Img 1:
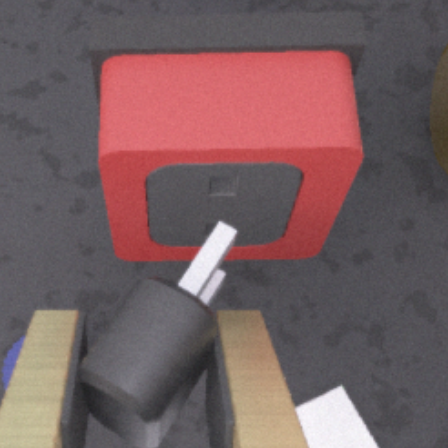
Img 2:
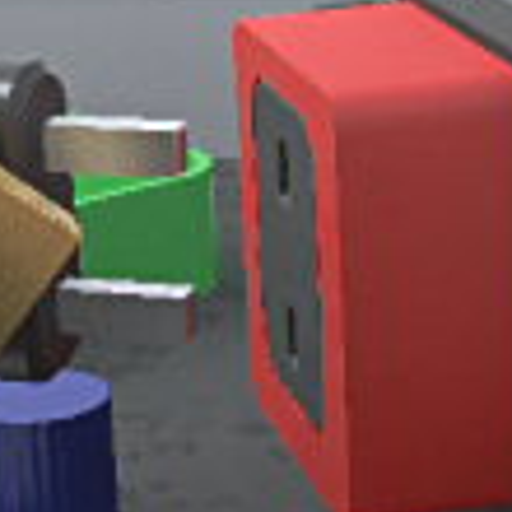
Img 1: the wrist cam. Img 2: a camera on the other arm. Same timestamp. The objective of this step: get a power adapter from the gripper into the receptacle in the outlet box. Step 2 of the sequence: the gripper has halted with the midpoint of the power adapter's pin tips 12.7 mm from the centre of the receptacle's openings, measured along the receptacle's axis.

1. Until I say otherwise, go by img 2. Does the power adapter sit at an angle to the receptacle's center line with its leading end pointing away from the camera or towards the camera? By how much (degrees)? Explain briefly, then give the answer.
If it were straight, the power adapter would be seen about 80° from end-on
It's seen about 110° from end-on
Its back end leans 110 - 80 = 30° away from the camera, so its leading end points towards the camera
Answer: Towards, 30°
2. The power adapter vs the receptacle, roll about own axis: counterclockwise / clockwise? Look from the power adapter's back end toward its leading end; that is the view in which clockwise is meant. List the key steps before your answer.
Across its leading end, its midline runs from (182, 126) to (193, 338)
Matched to the receptacle, that would run from (183, 125) to (192, 339)
So it's rolled about 2° clockwise
Answer: Clockwise
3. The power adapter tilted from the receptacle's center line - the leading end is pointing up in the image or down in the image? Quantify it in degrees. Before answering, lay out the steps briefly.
Leading end at (188, 234)
10 mm back along its center line: (115, 229)
If it were straight, that would be at (111, 243)
The difference has a component of 13.9 px up in the image
At about 7.87 px/mm, that's 13.9 / 7.87 = 1.8 mm
Its back end leans asin(1.8 / 10) = 10° that way, so its leading end points down in the image
Answer: Down, 10°
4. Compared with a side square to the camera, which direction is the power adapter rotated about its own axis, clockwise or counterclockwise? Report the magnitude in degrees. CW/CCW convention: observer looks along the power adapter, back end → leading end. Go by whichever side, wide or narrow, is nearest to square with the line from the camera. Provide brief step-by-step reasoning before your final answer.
Across its leading end, its midline runs from (182, 126) to (193, 338)
Square to the camera, that would run from (195, 122) to (180, 345)
So it's rolled about 20° clockwise
Answer: Clockwise, 20°
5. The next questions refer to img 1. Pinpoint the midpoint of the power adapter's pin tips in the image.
(222, 253)
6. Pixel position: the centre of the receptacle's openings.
(220, 210)
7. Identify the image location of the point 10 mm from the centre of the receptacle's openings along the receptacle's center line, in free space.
(222, 249)
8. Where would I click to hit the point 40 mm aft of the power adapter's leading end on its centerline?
(122, 408)
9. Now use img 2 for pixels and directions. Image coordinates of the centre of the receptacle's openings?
(286, 254)
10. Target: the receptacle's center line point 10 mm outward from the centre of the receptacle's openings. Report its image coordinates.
(211, 263)
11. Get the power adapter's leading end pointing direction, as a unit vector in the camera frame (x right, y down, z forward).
[0.94, 0.10, -0.34]
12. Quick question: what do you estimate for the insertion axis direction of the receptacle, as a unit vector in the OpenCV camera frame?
[0.98, -0.14, 0.16]
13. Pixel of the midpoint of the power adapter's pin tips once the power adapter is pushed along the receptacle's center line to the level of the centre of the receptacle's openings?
(284, 222)
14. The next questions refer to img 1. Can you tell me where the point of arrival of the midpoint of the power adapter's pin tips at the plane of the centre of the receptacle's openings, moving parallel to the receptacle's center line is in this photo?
(220, 201)
